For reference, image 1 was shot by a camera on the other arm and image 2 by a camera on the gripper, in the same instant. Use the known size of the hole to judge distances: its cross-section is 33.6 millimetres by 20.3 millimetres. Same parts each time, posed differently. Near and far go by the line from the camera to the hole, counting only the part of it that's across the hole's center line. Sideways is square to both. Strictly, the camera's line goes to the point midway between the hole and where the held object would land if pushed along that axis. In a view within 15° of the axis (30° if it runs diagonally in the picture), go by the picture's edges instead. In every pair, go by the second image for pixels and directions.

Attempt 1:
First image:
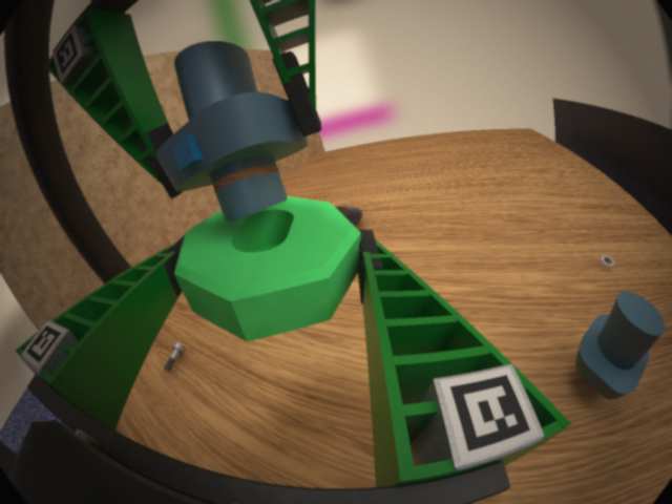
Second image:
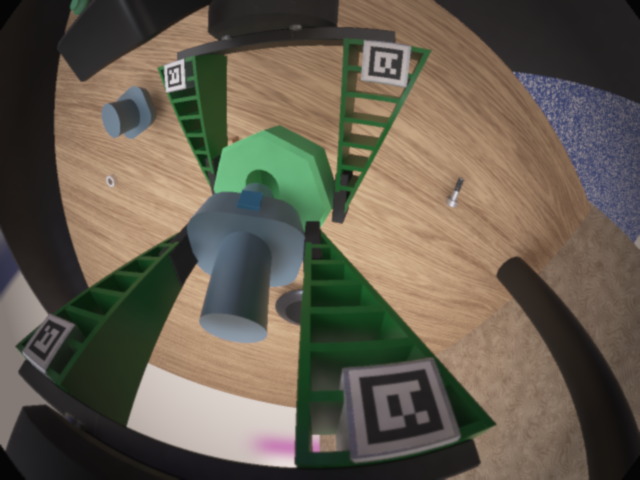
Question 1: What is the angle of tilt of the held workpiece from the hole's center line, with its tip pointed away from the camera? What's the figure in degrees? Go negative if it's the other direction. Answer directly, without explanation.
2
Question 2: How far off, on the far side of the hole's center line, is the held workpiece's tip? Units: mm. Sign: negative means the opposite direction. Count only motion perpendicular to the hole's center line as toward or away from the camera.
-0.9
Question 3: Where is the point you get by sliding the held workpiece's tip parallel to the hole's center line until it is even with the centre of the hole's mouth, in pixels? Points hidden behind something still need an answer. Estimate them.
x=263, y=198

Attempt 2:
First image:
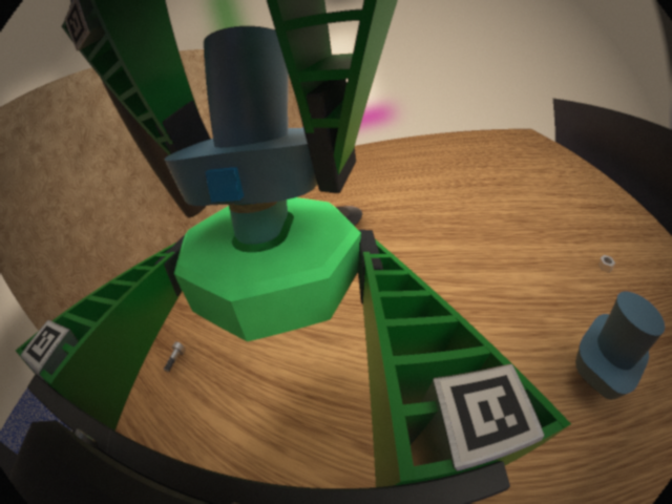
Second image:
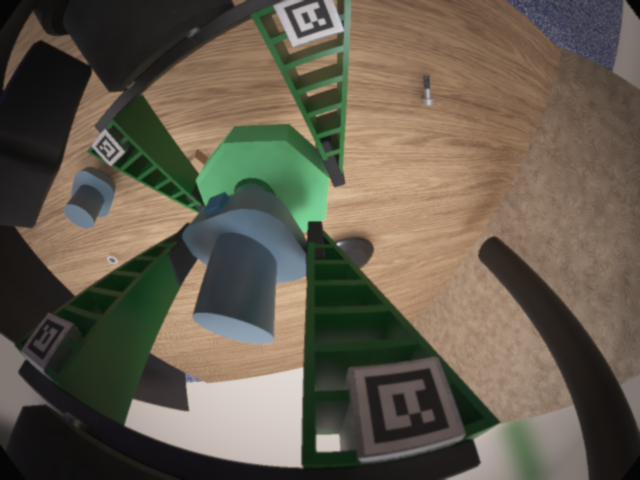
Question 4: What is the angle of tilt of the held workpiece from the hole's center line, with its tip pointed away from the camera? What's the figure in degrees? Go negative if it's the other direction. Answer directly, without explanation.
0
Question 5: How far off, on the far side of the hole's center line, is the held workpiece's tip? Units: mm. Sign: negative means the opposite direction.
-0.6
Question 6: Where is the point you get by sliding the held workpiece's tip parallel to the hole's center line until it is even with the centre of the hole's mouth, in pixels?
x=259, y=202

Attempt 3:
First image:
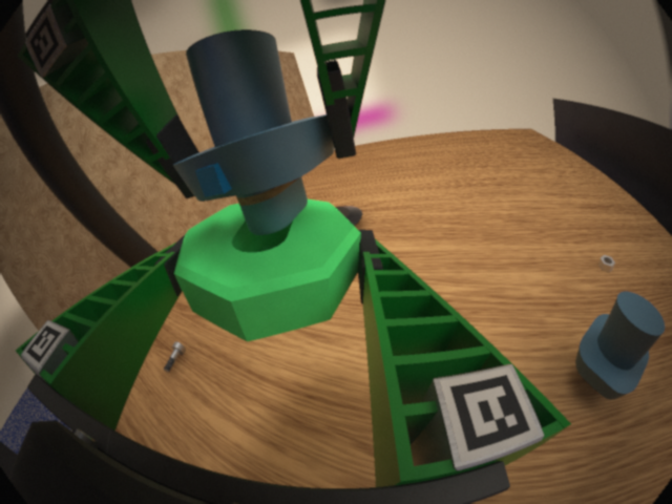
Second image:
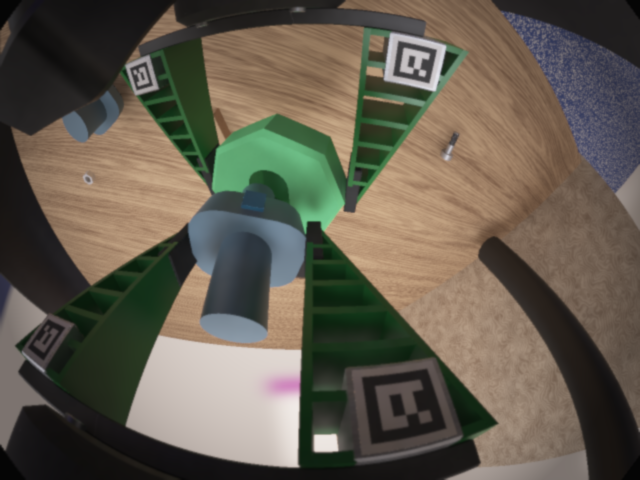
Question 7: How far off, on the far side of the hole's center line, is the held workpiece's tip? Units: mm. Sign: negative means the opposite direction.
5.1
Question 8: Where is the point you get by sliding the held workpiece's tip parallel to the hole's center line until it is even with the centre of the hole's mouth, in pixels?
x=259, y=199
